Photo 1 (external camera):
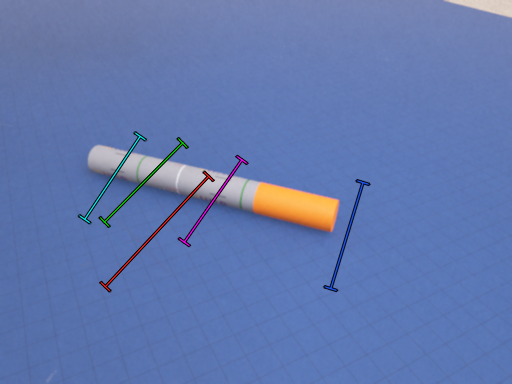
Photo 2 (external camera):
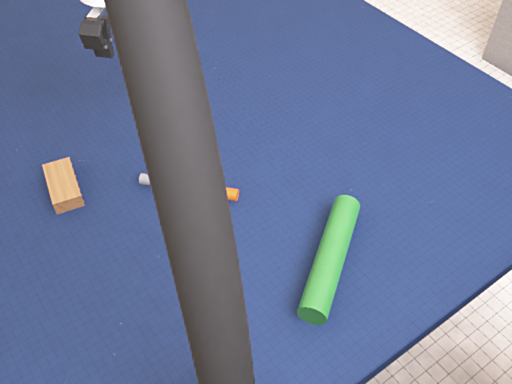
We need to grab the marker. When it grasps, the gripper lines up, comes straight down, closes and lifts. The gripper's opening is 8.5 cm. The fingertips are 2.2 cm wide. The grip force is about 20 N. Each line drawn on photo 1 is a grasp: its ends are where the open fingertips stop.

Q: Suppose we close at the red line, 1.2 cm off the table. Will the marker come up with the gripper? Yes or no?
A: No
